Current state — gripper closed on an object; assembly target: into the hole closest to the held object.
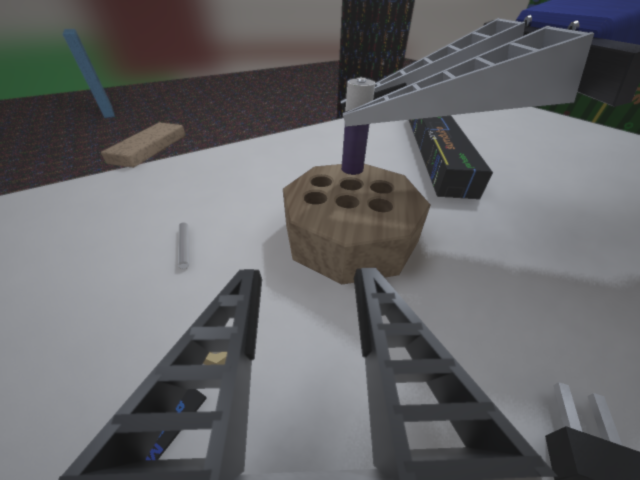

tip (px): [352, 169]
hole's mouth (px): [351, 183]
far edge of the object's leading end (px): [352, 164]
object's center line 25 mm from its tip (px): [356, 130]
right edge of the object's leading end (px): [363, 170]
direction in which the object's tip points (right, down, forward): [-0.02, 0.74, 0.67]
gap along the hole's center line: 10.0 mm
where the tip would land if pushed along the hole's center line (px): [350, 183]
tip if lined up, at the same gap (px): [352, 169]
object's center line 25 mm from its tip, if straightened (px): [356, 130]
